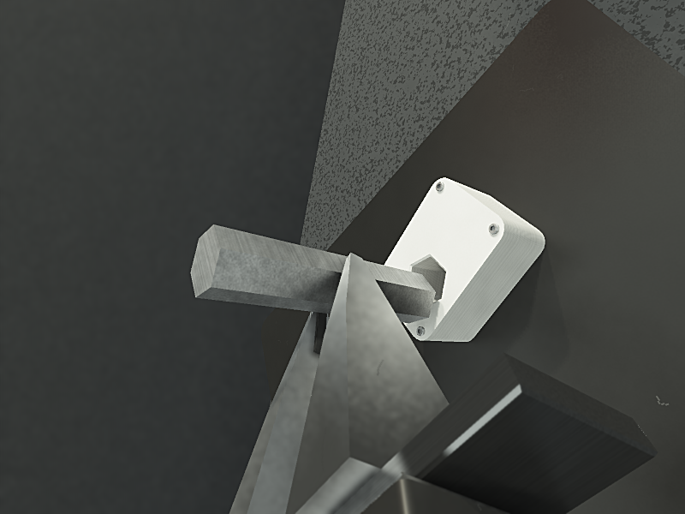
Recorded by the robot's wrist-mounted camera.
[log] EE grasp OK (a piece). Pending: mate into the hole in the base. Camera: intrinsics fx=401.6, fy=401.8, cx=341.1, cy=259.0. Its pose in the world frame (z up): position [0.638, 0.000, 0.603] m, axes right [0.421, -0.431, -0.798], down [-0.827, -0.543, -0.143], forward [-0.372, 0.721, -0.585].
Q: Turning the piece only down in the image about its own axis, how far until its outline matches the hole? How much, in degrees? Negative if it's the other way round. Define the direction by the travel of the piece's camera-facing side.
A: -4
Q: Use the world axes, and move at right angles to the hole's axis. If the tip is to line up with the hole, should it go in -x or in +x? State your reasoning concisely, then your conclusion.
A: Move down in the image ≈ -9.1 mm, along [-0.86, -0.51, 0.00]
Move away from the camera ≈ 0.0 mm, along [-0.51, 0.86, 0.00]
x: -9.1 × -0.86 + 0.0 × -0.51 = 7.8 mm
So: +x
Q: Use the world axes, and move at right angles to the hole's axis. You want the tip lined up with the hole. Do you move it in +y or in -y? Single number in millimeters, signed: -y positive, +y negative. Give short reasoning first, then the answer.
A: Move down in the image ≈ -9.1 mm, along [-0.86, -0.51, 0.00]
Move away from the camera ≈ 0.0 mm, along [-0.51, 0.86, 0.00]
y: -9.1 × -0.51 + 0.0 × 0.86 = 4.6 mm
So: -4.6
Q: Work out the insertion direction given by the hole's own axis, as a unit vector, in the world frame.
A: [0.00, 0.00, -1.00]
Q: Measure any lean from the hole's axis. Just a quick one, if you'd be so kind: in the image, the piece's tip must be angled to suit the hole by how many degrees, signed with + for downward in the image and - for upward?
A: -2°
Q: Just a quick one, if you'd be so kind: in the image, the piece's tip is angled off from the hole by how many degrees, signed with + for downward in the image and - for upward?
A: +2°
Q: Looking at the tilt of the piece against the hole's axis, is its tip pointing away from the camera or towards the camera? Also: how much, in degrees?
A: Away, 2°
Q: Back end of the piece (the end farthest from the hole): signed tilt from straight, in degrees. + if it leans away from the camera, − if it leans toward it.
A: -2°
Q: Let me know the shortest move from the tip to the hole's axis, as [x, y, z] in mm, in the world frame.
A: [7.9, 4.7, 0.0]
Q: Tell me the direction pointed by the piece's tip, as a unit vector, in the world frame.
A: [-0.05, 0.01, -1.00]
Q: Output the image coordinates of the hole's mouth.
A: [424, 281]
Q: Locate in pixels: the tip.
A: [415, 298]
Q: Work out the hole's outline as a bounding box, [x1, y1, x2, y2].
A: [406, 257, 444, 306]
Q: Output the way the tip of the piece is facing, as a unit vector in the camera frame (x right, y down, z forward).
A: [0.77, 0.18, 0.61]
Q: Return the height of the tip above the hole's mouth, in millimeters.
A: 4.9 mm
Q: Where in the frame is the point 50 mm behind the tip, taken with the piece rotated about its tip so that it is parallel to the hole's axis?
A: [334, 288]
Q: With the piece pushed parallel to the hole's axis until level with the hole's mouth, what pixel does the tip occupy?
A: [422, 299]
